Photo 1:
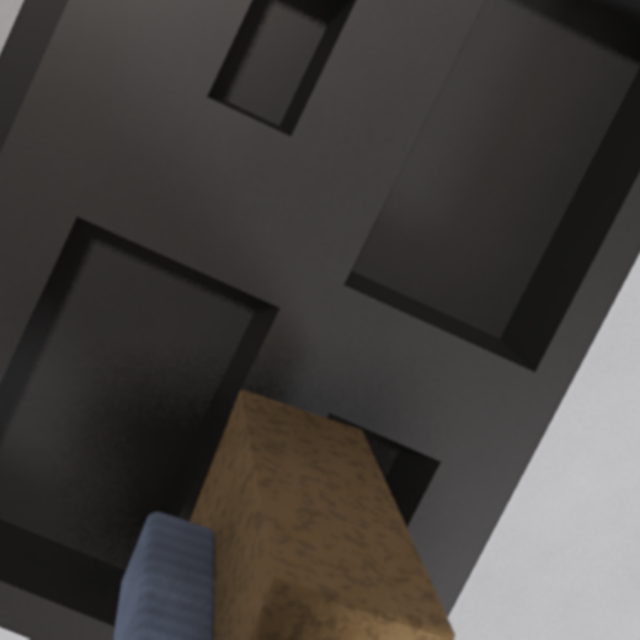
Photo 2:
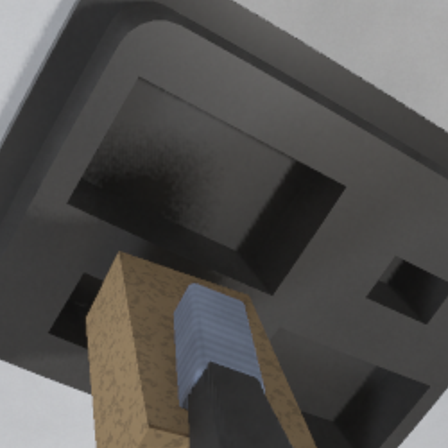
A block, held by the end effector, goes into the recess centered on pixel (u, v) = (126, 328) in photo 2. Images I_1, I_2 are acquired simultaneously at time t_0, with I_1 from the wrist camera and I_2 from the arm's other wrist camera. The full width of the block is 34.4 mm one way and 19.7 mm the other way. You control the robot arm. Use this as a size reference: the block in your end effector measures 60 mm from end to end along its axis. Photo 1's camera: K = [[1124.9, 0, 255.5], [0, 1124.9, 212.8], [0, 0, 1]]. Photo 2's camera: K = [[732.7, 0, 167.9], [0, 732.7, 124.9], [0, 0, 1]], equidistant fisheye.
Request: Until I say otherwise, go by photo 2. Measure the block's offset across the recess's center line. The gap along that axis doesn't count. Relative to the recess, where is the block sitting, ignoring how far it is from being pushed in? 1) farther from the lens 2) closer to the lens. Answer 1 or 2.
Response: 2

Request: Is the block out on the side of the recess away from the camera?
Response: No

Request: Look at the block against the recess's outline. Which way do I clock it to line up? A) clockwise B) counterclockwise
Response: A

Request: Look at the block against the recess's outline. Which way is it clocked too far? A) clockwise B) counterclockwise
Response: B

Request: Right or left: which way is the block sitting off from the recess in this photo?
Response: right
